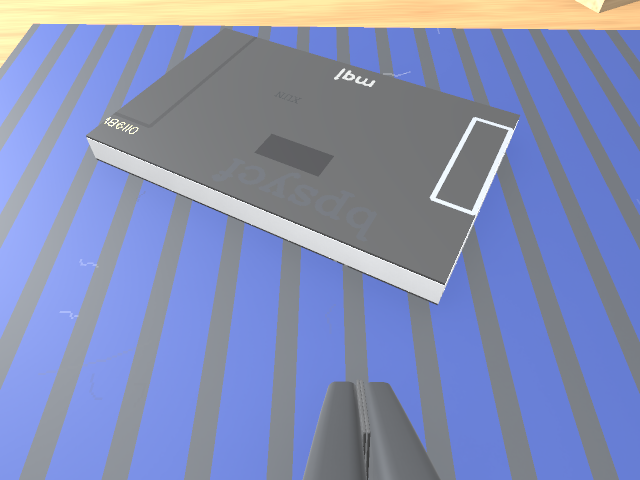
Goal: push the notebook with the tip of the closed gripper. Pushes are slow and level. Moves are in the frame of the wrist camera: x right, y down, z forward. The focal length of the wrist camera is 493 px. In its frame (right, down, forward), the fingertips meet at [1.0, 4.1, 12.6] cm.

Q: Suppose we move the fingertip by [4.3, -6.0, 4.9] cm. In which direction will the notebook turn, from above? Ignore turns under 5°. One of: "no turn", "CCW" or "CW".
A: CCW

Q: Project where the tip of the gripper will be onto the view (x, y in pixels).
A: [469, 186]

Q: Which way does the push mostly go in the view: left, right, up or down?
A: up

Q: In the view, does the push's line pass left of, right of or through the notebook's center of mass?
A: Right of it
